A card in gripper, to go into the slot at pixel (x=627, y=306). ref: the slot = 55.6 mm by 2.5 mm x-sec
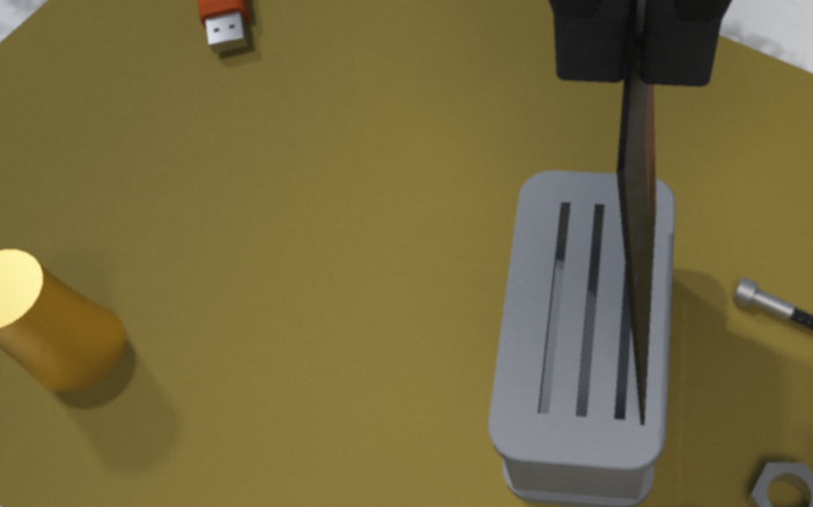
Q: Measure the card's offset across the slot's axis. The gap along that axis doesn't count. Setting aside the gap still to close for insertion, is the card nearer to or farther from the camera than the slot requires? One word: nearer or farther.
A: nearer
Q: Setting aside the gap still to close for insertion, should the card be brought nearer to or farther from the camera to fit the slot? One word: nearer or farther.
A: farther
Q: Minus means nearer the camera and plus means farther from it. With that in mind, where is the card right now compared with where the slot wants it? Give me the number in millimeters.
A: -4.7 mm
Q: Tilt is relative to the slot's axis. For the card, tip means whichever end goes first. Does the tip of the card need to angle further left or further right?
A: Further left
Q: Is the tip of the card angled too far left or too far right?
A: Too far right
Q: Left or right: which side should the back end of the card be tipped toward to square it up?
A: Right
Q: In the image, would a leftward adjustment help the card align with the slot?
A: Yes
